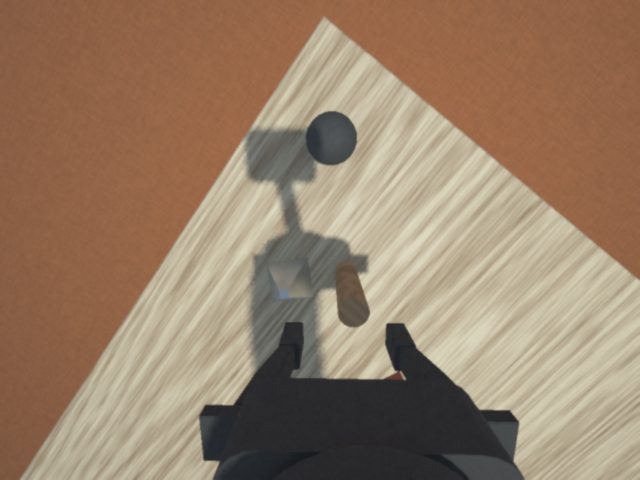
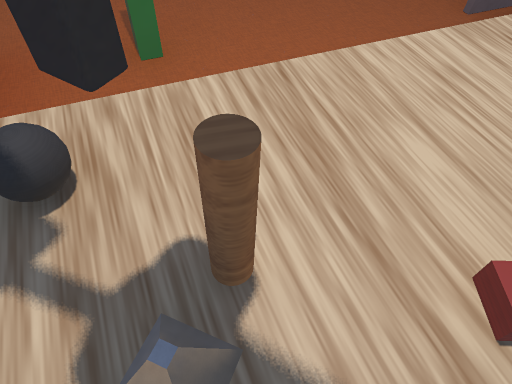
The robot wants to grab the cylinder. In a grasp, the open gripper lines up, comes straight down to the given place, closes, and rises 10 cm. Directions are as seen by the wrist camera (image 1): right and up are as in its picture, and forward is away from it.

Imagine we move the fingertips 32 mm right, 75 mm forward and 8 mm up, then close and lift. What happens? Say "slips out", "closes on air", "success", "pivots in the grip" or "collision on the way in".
collision on the way in

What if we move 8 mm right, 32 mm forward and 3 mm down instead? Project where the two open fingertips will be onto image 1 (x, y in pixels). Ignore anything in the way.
(317, 322) and (385, 323)

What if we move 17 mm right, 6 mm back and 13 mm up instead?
(332, 313) and (417, 314)

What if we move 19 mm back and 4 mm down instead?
(301, 354) and (394, 355)

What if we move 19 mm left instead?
(270, 333) and (351, 334)
